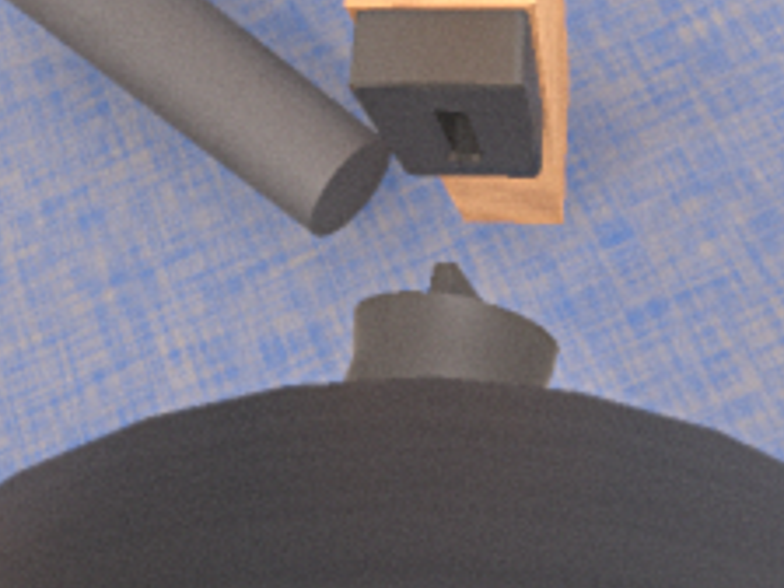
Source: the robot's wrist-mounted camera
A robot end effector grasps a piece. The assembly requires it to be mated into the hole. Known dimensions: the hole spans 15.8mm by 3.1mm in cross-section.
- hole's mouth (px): (456, 138)
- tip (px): (463, 288)
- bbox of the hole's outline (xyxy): [430, 113, 477, 160]
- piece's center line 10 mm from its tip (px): (450, 376)
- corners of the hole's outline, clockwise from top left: (430, 113), (459, 114), (477, 160), (452, 160)
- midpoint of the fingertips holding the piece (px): (432, 467)
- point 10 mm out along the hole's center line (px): (450, 223)
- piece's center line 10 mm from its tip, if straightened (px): (458, 380)
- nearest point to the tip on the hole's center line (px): (446, 287)
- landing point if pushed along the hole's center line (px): (473, 139)
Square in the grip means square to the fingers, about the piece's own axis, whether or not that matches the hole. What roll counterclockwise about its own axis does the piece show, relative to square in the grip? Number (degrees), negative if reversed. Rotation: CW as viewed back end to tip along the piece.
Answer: 18
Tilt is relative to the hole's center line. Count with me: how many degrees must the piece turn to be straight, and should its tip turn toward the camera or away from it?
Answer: 11 degrees, toward the camera.
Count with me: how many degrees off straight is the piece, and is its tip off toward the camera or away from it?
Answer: 11 degrees, away from the camera.
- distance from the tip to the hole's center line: 2 mm
